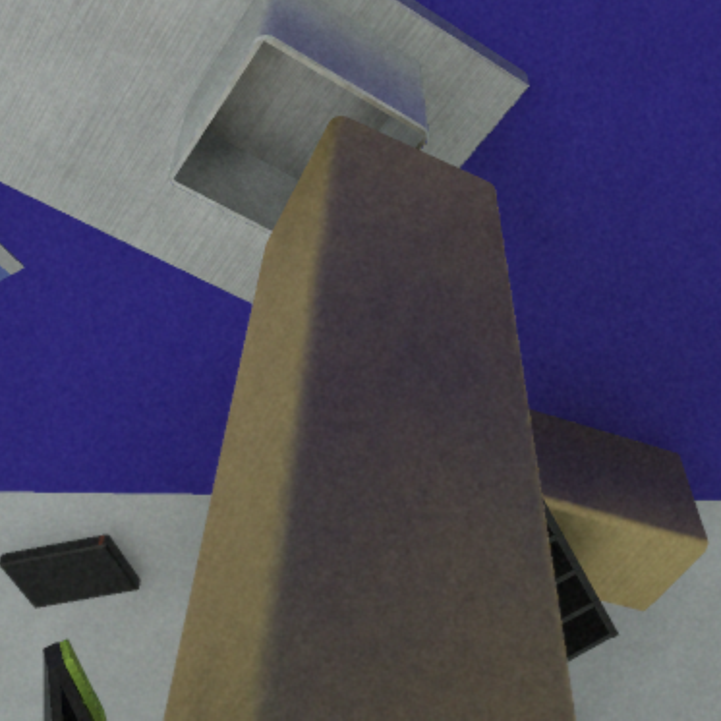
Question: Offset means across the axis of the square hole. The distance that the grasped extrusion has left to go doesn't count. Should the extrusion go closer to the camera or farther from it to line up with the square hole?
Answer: Closer
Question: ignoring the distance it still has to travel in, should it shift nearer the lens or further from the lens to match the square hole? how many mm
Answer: nearer the lens, 8.4 mm
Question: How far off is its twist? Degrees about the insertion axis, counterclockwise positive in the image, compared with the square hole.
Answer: +8
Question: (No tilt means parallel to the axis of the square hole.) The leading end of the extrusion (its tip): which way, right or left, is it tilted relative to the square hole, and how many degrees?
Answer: Right, 2°
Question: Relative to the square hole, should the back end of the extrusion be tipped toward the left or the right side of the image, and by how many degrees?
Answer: Toward the right side, 2 degrees
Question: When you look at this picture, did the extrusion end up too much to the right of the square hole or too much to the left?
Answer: right
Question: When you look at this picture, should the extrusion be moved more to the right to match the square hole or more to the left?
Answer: left
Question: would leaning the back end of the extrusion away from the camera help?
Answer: yes
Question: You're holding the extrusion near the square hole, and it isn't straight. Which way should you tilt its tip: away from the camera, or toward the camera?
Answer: toward
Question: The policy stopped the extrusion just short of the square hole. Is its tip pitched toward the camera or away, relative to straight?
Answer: Its tip is pitched away from the camera.
